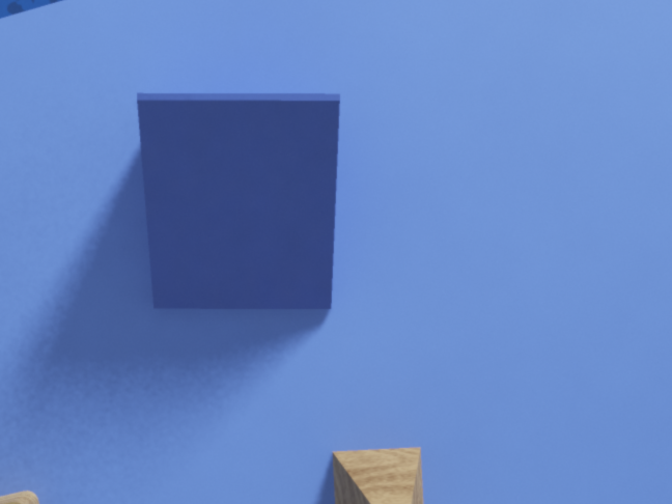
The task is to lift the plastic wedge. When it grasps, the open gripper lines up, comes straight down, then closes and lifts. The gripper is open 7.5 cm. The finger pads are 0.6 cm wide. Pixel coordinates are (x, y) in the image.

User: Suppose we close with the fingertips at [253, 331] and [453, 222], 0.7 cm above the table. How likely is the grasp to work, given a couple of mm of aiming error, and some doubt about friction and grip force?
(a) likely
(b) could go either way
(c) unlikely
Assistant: c
